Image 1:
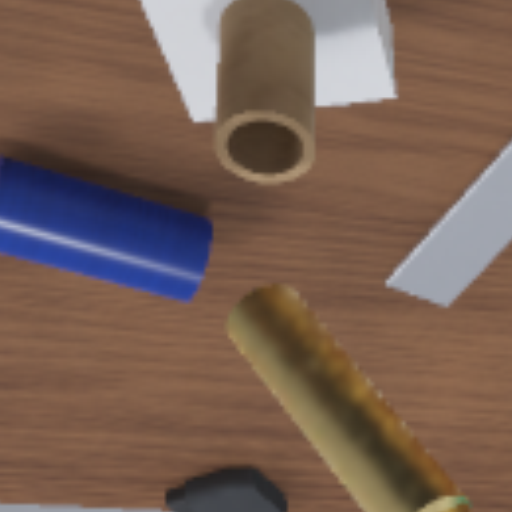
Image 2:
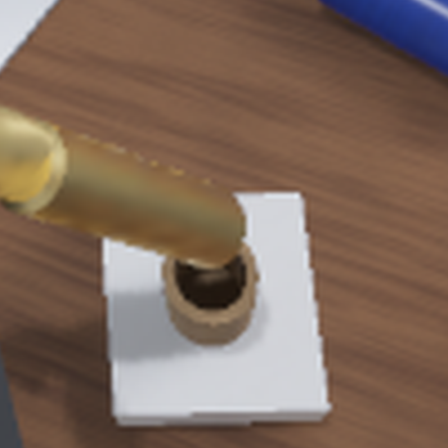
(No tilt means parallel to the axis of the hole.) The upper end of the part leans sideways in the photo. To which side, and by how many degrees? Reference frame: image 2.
Left, 29.1°
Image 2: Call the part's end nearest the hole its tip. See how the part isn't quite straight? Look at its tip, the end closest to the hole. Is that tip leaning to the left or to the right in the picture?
Right
